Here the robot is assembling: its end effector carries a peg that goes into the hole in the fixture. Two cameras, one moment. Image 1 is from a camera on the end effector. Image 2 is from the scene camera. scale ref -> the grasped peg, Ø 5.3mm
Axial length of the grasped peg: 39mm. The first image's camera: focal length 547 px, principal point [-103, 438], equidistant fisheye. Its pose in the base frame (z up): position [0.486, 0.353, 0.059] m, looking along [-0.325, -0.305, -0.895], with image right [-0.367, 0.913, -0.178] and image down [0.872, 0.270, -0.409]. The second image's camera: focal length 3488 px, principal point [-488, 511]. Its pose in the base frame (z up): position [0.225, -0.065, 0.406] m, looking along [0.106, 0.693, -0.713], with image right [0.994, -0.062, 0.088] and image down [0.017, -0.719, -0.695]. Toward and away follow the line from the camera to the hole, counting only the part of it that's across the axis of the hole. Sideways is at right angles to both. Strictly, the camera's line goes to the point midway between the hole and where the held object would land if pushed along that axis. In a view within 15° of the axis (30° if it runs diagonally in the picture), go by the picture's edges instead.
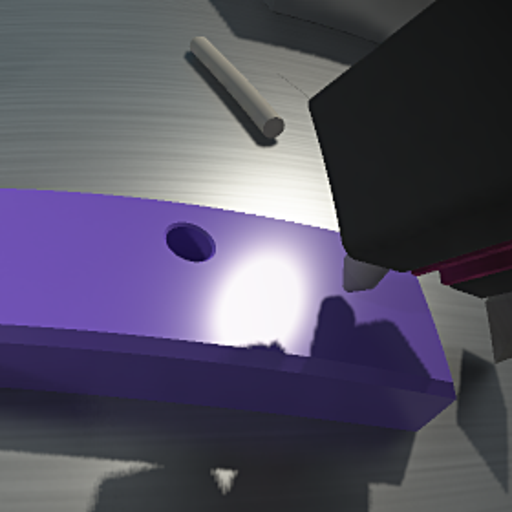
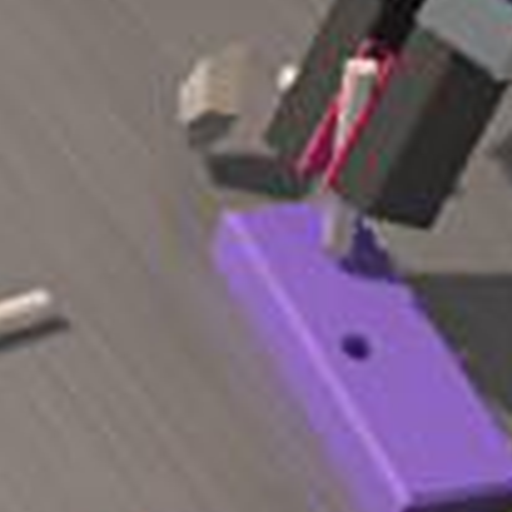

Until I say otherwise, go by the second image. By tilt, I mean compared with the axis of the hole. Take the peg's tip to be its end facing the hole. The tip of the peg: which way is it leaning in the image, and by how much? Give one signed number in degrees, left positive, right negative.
-9°
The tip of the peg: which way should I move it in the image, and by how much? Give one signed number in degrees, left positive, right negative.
9°
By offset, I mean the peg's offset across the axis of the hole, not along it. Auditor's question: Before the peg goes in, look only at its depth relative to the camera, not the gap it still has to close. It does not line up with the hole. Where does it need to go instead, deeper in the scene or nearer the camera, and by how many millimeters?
Nearer the camera, 20 mm
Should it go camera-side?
Yes.
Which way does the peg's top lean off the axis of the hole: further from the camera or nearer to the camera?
Further
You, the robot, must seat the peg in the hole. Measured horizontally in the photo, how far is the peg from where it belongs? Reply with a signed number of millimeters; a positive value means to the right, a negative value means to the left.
-9 mm
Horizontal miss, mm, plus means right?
-9 mm
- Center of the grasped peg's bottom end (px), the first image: [346, 288]
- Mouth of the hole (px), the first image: [189, 241]
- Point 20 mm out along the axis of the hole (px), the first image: [229, 105]
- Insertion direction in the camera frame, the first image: [0.18, 0.41, 0.90]
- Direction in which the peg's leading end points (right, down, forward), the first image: [-0.01, 0.45, 0.90]
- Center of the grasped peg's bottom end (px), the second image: [335, 258]
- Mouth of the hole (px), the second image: [359, 346]
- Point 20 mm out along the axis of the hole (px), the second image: [390, 259]
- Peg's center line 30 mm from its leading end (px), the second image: [355, 109]
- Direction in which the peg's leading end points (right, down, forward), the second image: [0.02, 0.80, 0.60]
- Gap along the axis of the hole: 1 mm
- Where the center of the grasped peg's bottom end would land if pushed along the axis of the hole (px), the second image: [333, 263]
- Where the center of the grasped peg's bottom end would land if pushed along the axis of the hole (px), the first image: [342, 294]
